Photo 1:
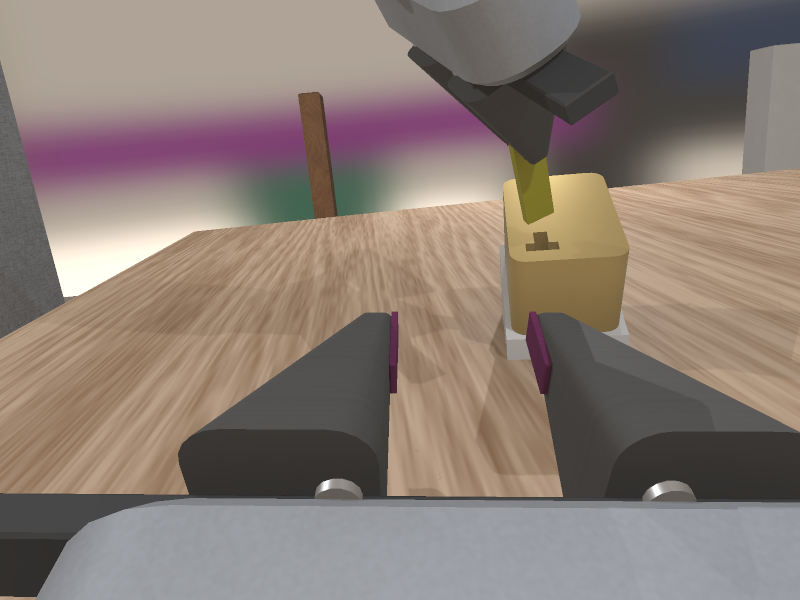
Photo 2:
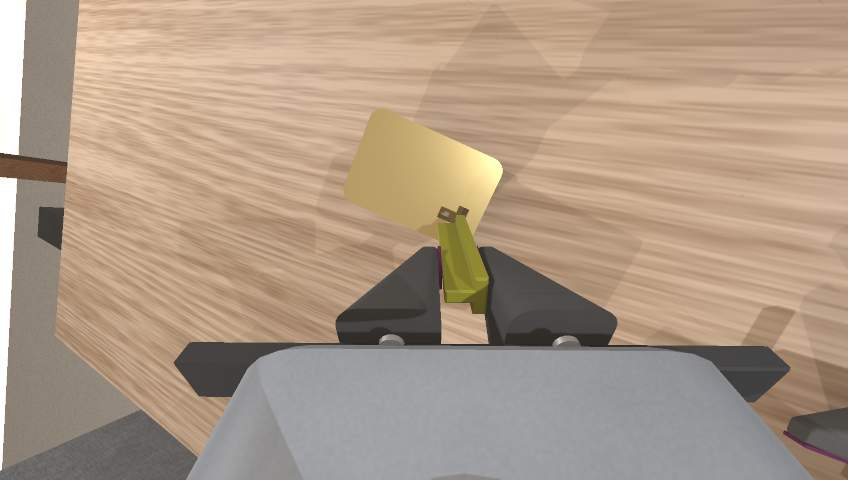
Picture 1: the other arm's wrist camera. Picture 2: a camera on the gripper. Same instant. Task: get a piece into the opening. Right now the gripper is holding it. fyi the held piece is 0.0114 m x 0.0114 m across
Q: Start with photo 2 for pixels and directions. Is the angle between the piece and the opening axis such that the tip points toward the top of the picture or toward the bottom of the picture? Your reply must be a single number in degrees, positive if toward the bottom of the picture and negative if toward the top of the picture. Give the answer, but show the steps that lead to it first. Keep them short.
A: Tip at (450, 227)
50 mm back along its center line: (463, 285)
If it were straight, that would be at (462, 256)
The difference has a component of 29.2 px toward the bottom of the picture
At about 3.39 px/mm, that's 29.2 / 3.39 = 8.6 mm
Its back end leans asin(8.6 / 50) = 10° that way, so its tip points toward the top of the picture
=> -10
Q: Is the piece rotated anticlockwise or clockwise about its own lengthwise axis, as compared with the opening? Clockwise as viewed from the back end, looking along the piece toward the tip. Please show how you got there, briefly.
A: Across its tip, its midline runs from (439, 227) to (462, 226)
Matched to the opening, that would run from (440, 222) to (461, 231)
So it's rolled about 24° anticlockwise
=> anticlockwise
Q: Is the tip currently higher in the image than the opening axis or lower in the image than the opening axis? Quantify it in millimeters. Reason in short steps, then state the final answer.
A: Tip at (450, 227), opening at (451, 216)
Gap along the axis ≈ 13.7 mm
Pushed straight in, it lands at (448, 222)
Its miss has a component of 5.6 px toward the bottom of the picture
Scale that way ≈ 2.05 px/mm
Offset = 5.6 / 2.05 = 2.7 mm
=> 2.7 mm lower
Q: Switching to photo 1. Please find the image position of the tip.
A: (534, 212)
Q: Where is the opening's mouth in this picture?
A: (541, 240)
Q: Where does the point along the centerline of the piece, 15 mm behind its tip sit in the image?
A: (528, 181)
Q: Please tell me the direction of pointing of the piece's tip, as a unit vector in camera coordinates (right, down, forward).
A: [0.30, 0.69, 0.66]
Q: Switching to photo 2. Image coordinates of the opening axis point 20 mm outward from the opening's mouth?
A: (454, 223)
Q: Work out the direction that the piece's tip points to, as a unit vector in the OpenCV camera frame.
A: [0.01, -0.37, 0.93]
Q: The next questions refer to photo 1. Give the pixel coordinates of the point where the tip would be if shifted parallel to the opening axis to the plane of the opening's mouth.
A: (533, 241)
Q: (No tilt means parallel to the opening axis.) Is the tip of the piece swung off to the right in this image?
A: Yes.
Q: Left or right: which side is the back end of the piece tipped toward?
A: Left
